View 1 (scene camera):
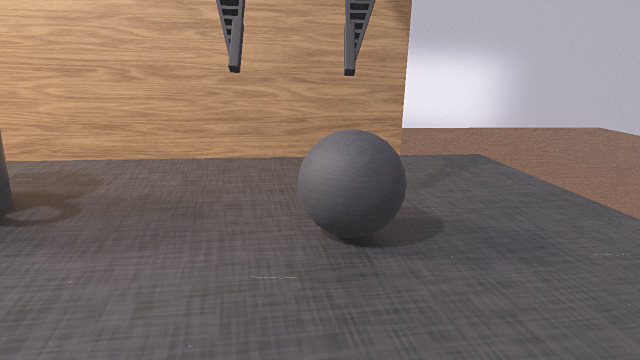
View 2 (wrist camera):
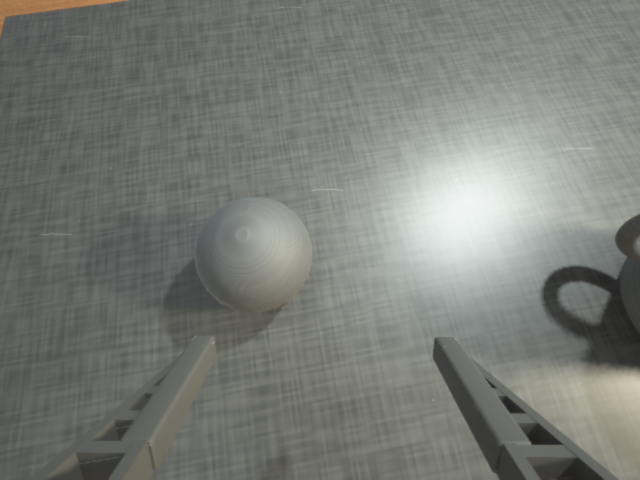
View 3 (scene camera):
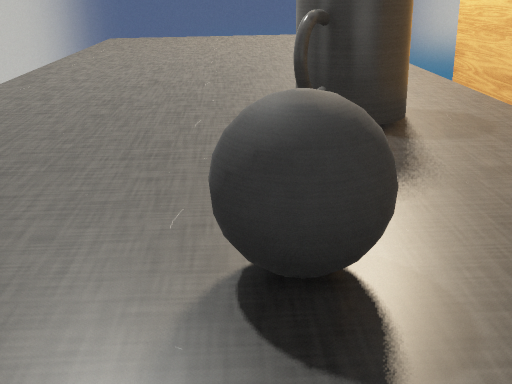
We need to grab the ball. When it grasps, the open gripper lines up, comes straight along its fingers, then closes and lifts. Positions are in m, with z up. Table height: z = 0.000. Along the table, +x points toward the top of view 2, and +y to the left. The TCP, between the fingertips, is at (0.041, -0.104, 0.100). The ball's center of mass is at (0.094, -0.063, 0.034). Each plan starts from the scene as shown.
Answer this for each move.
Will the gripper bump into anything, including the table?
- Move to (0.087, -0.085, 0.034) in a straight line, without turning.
Yes.
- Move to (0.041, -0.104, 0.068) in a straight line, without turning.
No.
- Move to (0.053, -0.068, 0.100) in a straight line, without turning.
No.
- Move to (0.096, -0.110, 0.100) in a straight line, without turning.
No.
